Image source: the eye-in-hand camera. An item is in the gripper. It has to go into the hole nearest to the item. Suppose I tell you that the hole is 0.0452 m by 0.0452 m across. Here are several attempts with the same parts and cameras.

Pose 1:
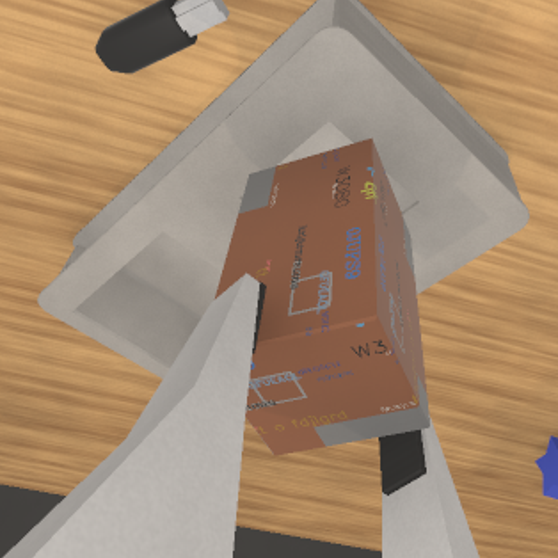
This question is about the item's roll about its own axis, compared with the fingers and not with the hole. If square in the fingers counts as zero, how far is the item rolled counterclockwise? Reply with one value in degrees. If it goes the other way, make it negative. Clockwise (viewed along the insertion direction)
-24

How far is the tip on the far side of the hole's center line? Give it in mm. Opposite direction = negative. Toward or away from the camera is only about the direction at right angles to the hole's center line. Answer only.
-4.5

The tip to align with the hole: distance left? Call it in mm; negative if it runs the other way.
1.3

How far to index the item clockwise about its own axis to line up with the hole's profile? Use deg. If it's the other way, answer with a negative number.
-24

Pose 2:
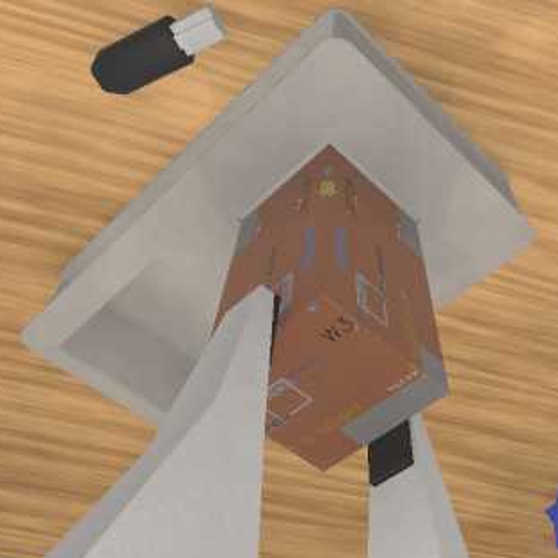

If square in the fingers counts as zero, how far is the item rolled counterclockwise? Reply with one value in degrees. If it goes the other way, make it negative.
0

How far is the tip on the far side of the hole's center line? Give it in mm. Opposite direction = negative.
0.0

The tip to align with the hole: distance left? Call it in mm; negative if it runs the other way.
0.0

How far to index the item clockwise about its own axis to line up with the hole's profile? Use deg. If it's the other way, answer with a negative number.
0

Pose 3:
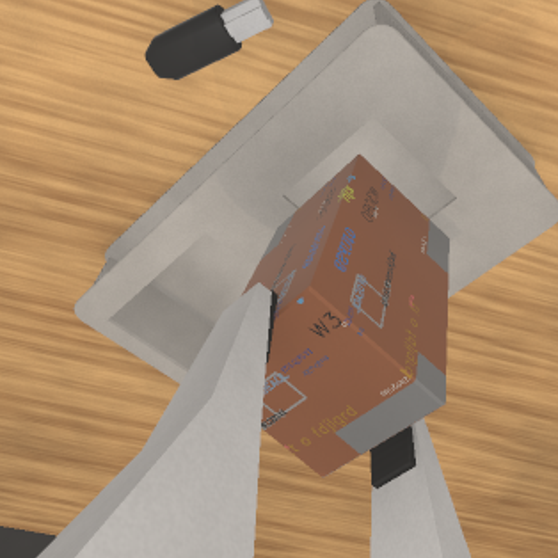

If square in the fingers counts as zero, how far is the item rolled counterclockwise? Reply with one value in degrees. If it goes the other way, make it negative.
4

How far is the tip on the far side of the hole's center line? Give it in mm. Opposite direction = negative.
3.8

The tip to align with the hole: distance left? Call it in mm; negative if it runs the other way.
-3.5

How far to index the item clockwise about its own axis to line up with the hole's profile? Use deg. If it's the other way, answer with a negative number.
3
